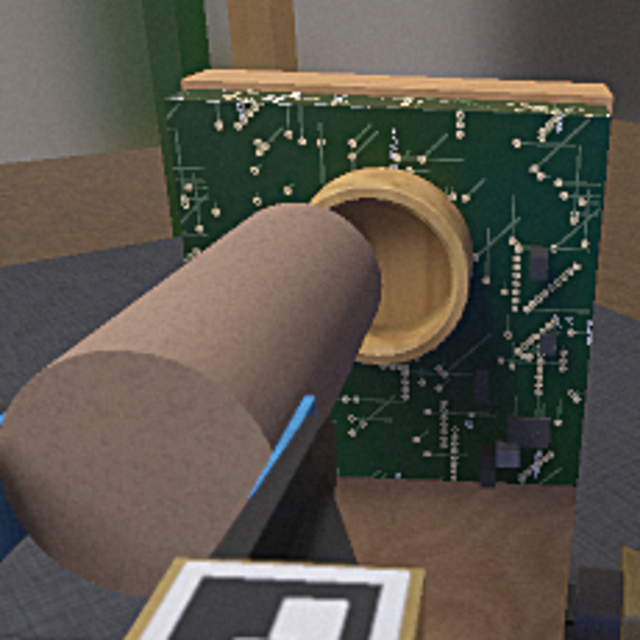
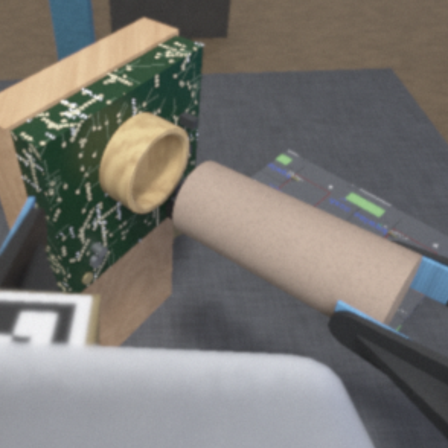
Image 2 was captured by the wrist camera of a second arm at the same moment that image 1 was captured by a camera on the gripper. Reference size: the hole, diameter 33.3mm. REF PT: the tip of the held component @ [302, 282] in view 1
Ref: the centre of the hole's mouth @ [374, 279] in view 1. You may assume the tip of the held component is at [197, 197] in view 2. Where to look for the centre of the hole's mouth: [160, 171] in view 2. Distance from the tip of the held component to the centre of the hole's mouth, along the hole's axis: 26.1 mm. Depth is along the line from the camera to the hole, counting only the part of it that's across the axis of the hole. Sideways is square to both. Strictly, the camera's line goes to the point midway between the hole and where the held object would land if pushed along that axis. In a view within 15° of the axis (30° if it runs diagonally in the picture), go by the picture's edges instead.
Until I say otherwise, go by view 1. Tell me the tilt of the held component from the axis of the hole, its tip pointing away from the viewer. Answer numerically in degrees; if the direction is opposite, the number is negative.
3

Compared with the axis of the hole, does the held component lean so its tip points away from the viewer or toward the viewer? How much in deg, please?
3° away

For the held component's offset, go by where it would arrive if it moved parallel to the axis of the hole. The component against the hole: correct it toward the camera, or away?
away

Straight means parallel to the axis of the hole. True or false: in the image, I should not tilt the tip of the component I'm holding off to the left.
False

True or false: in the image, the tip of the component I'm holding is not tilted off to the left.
True
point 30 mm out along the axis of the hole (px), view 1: [350, 336]
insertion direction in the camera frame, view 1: [0.02, -0.44, 0.90]
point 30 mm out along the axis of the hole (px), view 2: [218, 204]
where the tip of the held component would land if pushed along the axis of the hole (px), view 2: [145, 167]
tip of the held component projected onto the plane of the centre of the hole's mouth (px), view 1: [329, 239]

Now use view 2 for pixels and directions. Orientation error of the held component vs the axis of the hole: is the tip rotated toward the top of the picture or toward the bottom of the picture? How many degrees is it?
2° down

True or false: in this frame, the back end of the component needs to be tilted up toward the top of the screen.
False

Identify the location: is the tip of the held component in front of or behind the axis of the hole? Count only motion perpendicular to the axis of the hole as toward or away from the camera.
in front
